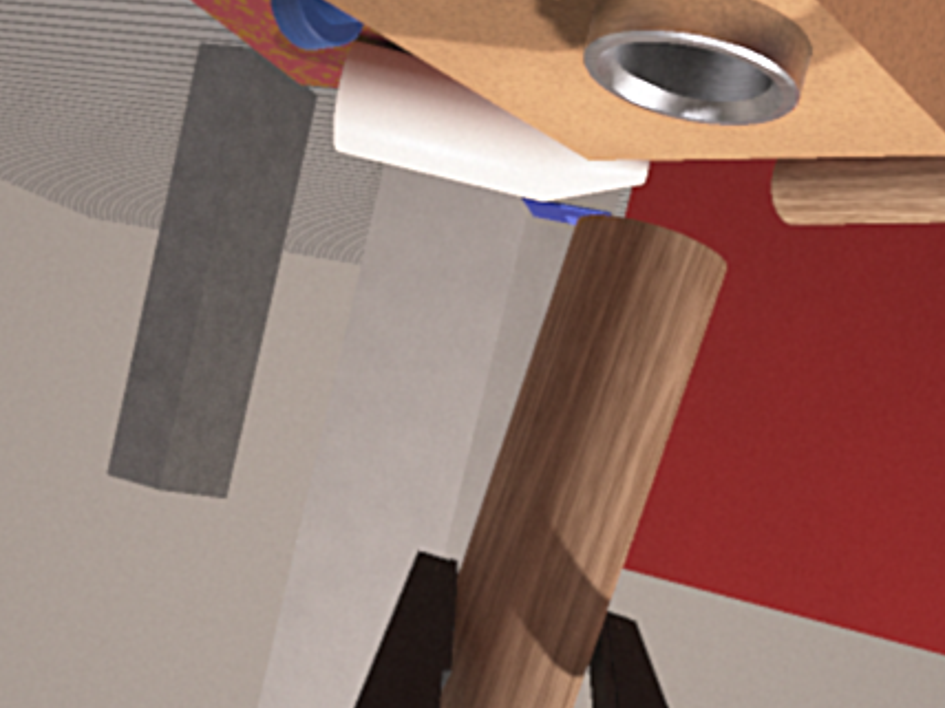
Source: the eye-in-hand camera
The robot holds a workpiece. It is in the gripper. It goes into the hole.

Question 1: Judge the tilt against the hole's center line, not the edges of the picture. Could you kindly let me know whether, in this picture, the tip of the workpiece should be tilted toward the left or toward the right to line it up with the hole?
The tip should be tilted toward the left.
